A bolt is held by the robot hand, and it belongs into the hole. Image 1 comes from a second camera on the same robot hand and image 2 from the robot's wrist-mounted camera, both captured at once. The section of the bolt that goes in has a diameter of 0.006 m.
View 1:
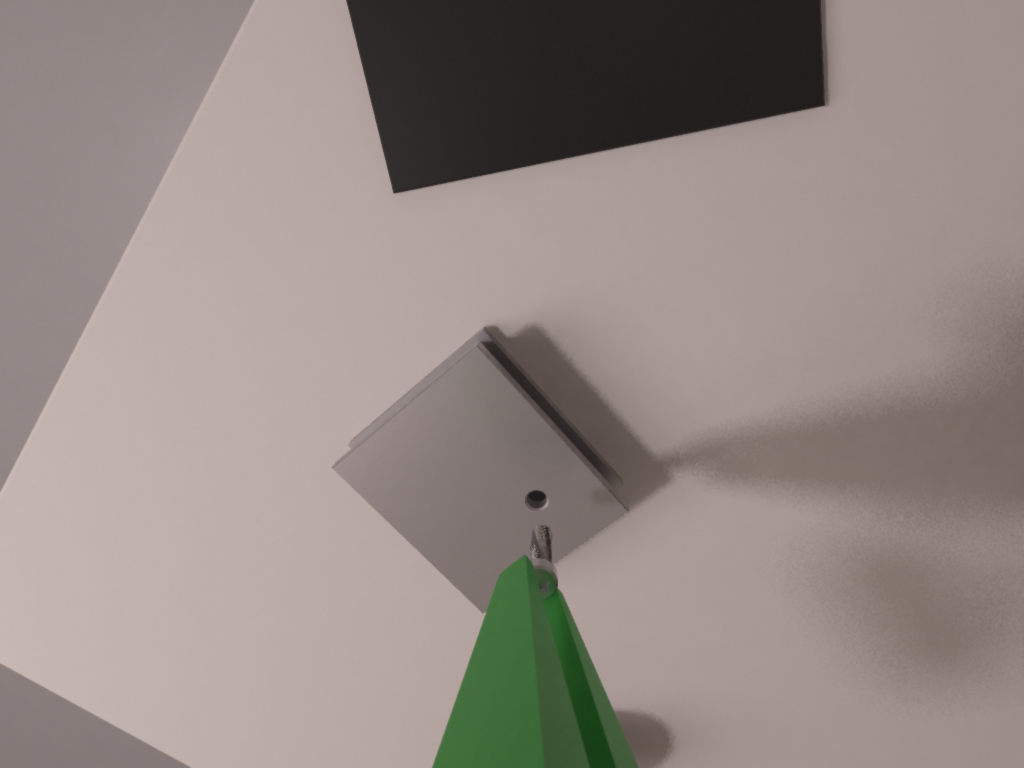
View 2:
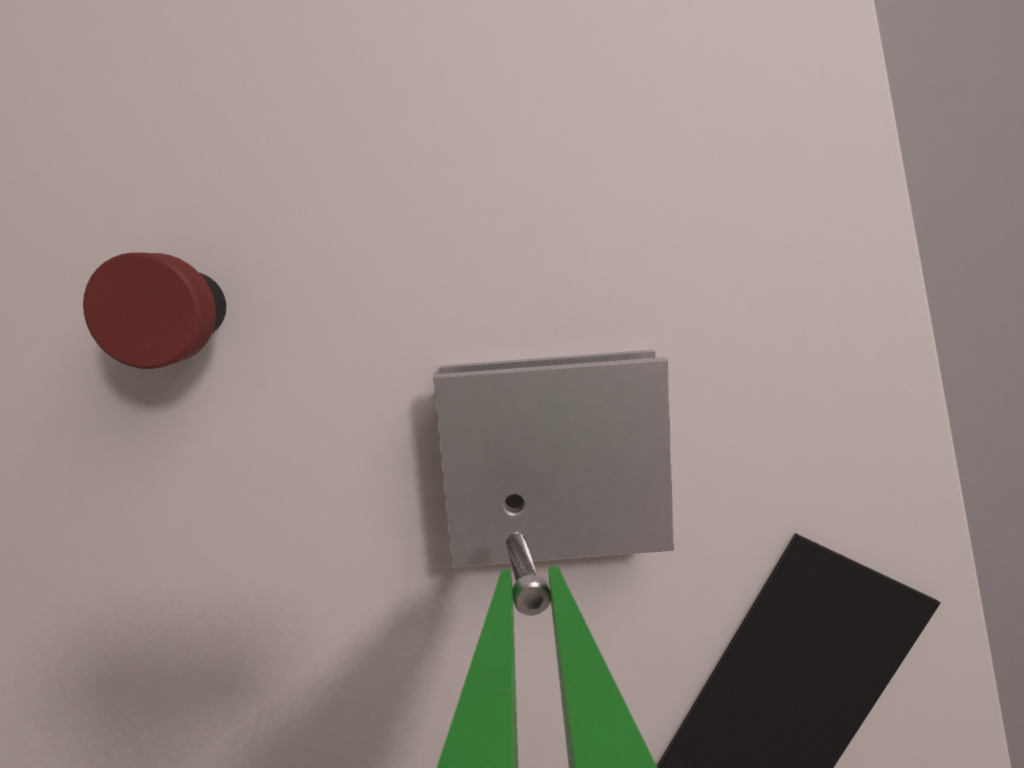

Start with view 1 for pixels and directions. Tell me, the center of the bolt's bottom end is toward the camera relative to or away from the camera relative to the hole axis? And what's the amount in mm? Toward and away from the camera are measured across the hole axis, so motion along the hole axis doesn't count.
toward, 1.7 mm
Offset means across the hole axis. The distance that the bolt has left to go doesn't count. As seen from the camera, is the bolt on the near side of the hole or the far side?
near
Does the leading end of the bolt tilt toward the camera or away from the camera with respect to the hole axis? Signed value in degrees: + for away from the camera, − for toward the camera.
9
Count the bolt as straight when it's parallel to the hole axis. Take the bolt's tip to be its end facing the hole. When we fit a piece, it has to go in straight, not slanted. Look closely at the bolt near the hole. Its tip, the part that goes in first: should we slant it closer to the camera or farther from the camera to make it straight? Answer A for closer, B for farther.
A
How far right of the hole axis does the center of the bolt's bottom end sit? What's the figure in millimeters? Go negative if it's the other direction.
1.9
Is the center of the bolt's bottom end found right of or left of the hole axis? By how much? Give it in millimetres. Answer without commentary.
right, 1.9 mm
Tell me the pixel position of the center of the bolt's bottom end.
(542, 534)
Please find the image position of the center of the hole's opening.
(536, 500)
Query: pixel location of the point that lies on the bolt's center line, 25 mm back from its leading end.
(539, 575)
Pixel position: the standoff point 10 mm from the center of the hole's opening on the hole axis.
(536, 517)
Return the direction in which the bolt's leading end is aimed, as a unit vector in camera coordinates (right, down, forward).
[0.07, -0.18, 0.98]
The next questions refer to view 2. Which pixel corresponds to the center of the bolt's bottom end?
(515, 541)
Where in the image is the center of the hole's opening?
(514, 504)
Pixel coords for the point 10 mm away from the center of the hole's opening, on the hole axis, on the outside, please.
(514, 516)
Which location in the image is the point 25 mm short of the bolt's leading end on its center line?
(530, 590)
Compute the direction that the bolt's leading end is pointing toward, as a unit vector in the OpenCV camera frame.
[-0.14, -0.25, 0.96]
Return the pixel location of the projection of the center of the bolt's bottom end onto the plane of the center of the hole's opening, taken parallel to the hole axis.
(515, 511)
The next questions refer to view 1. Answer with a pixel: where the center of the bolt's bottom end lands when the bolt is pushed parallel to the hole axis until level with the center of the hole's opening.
(542, 496)
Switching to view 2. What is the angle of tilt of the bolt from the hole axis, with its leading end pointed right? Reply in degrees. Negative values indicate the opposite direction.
-7
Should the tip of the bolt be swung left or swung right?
It should be swung right.
